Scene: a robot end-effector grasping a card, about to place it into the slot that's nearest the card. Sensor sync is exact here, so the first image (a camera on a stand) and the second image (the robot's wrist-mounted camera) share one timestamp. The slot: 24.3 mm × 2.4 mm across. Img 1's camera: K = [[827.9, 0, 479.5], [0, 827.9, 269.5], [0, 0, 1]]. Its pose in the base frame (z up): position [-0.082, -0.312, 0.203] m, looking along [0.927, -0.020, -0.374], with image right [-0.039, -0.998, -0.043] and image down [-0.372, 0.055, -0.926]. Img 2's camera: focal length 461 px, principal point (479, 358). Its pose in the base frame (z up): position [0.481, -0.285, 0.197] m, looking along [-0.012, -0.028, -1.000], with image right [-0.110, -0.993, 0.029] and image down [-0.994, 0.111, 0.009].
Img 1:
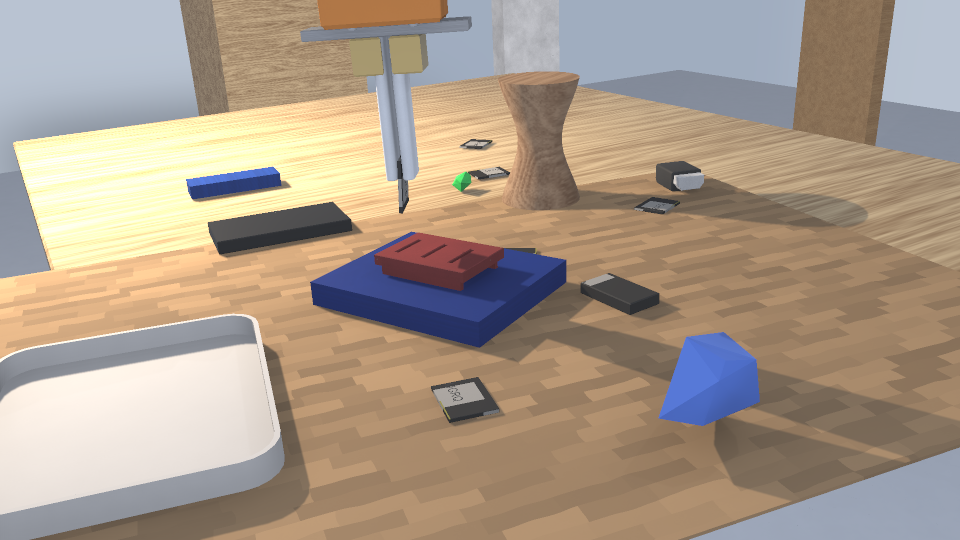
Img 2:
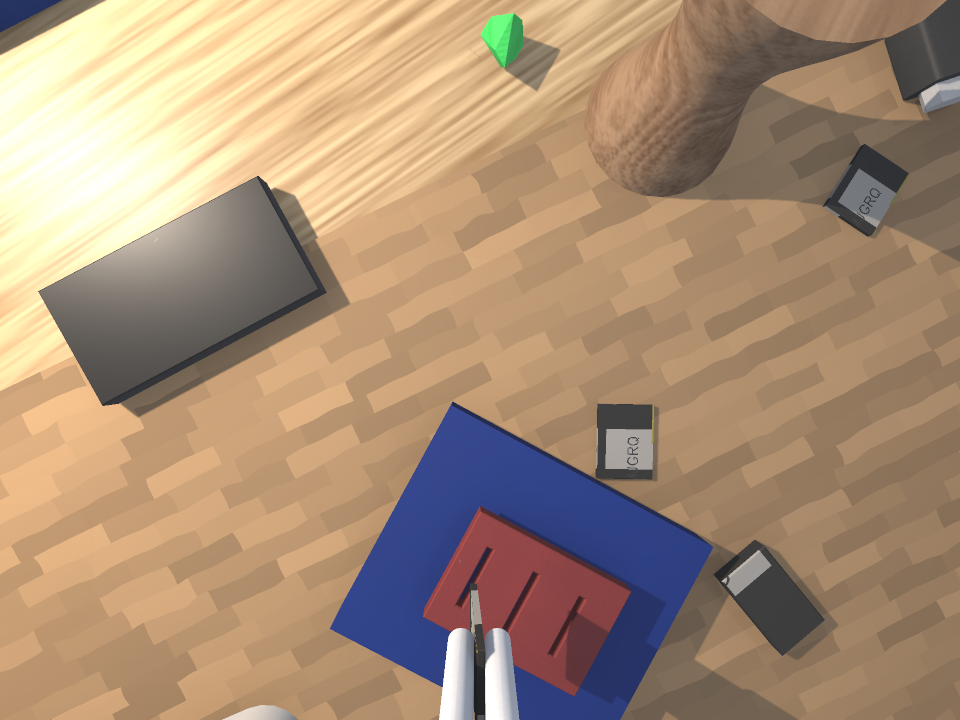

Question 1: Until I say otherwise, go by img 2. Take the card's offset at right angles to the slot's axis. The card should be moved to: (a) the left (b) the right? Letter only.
b

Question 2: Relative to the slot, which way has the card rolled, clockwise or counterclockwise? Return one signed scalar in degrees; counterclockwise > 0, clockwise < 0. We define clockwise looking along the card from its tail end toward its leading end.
29

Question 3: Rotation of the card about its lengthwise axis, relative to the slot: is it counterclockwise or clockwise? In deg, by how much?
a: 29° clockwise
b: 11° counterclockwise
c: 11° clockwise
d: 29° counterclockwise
d

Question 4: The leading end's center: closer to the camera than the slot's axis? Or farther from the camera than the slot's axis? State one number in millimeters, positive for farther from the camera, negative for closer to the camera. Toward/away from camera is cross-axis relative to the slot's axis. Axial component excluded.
1.2

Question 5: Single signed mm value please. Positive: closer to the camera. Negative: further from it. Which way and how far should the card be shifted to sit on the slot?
1.2

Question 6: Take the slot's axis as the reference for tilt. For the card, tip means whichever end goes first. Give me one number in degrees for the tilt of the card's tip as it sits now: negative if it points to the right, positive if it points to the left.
+2°

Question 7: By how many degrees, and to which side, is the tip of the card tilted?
2° to the left

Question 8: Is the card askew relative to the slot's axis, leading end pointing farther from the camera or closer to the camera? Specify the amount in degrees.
Closer, 1°

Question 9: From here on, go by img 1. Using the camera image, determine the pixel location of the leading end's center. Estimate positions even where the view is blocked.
(404, 207)

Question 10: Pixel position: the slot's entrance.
(409, 245)

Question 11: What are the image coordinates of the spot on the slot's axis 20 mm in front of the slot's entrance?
(406, 214)

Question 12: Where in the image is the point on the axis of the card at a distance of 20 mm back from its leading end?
(402, 175)

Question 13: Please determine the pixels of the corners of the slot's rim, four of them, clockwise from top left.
(395, 251), (419, 239), (422, 239), (398, 252)

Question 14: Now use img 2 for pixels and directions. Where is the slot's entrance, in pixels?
(474, 578)

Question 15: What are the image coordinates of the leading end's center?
(473, 620)

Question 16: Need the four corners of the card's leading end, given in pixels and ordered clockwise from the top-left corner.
(470, 583), (476, 583), (476, 657), (470, 658)

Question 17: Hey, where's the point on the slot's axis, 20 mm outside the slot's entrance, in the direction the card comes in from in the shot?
(475, 607)

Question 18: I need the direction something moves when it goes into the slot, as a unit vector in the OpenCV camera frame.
[-0.03, -0.01, 1.00]

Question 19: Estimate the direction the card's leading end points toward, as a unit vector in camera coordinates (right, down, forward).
[-0.07, -0.03, 1.00]

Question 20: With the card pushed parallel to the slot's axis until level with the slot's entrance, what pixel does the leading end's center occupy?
(472, 581)

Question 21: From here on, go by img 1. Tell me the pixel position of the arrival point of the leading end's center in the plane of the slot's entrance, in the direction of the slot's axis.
(407, 246)

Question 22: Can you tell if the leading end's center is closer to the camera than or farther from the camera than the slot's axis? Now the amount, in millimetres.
Closer, 1.0 mm
